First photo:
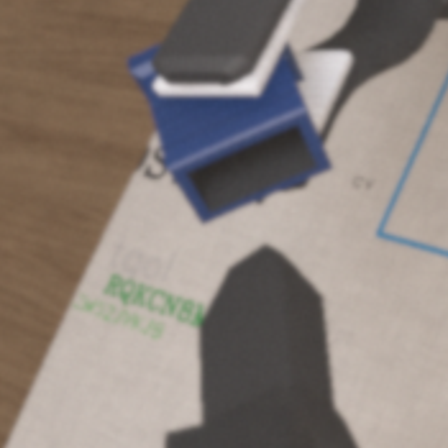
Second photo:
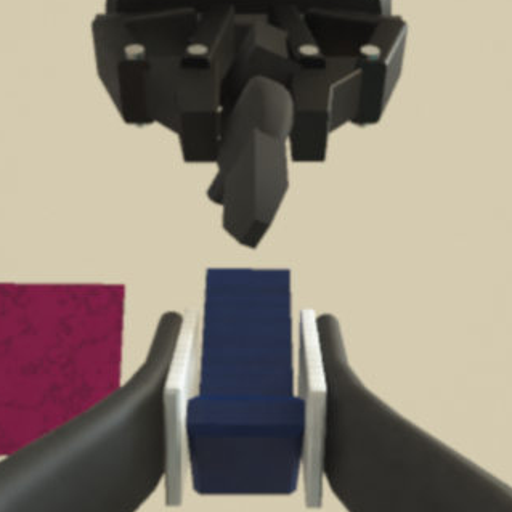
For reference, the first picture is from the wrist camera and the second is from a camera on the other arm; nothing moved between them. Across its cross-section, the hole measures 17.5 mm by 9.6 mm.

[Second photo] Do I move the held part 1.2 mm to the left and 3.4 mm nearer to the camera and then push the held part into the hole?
No. Tilt the held part's tail end 10.8° nearer to the camera, pivoting on its tip. Roll it 25.5° clockwise, as seen from its tail end. Then make that move, and push it straight in.
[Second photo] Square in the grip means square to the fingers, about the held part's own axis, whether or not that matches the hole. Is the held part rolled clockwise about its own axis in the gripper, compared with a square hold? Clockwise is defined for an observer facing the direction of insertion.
No
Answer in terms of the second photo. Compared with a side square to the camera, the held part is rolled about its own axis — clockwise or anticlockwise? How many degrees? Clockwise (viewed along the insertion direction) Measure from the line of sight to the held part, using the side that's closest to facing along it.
26.8° anticlockwise
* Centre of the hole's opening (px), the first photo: (252, 169)
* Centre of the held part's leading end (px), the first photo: (256, 260)
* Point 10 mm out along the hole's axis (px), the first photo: (268, 216)
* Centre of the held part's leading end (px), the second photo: (255, 234)
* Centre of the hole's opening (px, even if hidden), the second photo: (247, 303)
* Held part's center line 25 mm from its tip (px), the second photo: (254, 159)
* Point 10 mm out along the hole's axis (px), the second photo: (248, 256)
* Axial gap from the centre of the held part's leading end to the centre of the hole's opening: 17.7 mm
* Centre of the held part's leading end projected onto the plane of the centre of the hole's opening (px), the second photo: (254, 313)
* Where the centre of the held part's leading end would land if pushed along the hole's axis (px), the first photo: (228, 173)
